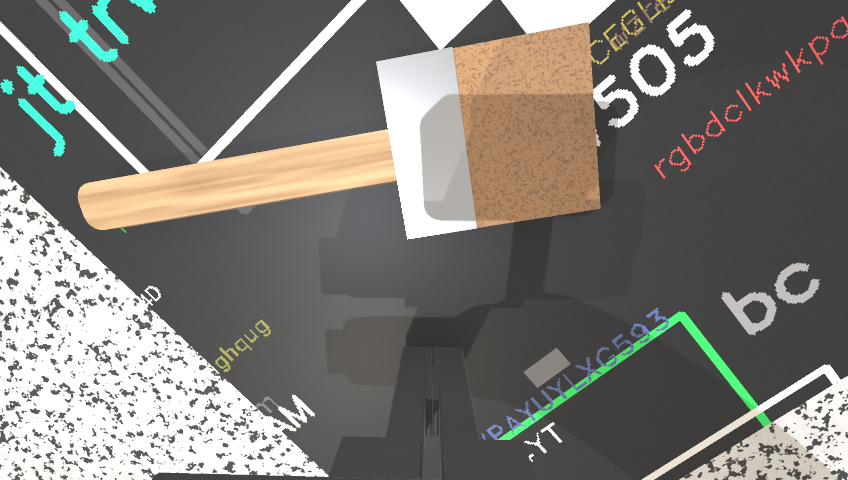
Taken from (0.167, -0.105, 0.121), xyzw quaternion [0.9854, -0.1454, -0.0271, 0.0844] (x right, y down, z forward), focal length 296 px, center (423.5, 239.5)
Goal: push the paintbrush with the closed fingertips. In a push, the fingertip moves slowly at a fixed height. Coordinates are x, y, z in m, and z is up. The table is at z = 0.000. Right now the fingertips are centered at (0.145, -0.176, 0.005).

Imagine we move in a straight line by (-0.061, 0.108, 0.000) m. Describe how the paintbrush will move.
It slides, and turns clockwise by about 15° (seen from above).

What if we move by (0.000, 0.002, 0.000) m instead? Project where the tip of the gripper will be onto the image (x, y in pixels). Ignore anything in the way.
(430, 357)

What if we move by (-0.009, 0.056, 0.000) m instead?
(370, 244)

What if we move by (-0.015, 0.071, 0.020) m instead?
(327, 220)

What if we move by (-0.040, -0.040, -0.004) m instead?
(376, 451)
